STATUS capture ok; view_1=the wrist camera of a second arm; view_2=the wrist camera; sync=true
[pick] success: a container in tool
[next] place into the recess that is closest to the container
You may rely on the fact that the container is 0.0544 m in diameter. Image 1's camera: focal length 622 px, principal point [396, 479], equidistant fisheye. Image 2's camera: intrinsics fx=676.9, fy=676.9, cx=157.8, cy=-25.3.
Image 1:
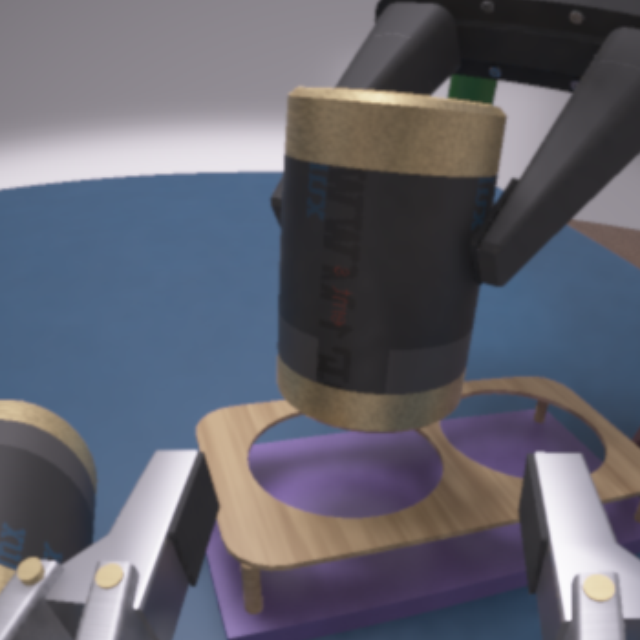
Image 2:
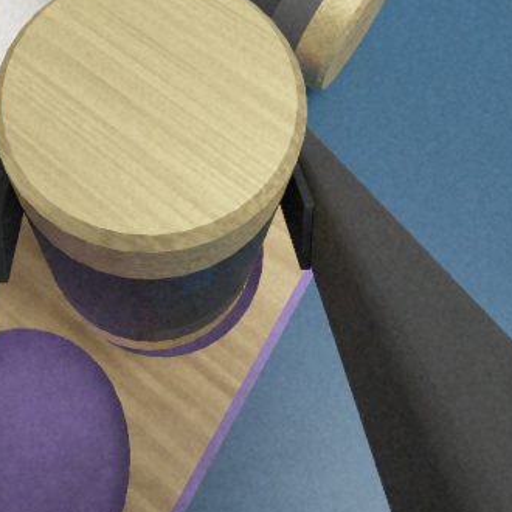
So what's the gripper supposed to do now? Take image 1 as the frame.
Shift the container 5.6 mm to the left and 3.0 mm nearer to the camera. Then guide it straight in.
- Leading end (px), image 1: [369, 388]
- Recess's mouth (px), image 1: [345, 455]
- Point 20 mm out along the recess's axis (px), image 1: [349, 398]
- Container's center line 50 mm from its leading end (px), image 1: [385, 223]
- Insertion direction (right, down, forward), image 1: [-0.10, 0.81, 0.58]
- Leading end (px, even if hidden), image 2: [151, 238]
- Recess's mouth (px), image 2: [161, 241]
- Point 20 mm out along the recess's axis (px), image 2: [162, 220]
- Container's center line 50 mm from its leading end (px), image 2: [150, 164]
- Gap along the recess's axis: 22.4 mm
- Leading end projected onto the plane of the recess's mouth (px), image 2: [151, 261]
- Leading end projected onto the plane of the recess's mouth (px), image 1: [363, 451]
